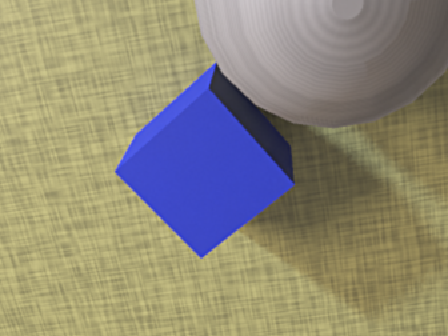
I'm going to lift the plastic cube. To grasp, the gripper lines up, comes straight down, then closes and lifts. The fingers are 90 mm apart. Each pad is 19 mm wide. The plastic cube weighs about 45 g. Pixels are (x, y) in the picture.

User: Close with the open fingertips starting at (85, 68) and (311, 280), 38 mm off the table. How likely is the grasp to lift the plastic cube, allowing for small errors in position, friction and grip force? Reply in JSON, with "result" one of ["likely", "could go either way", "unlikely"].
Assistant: {"result": "could go either way"}
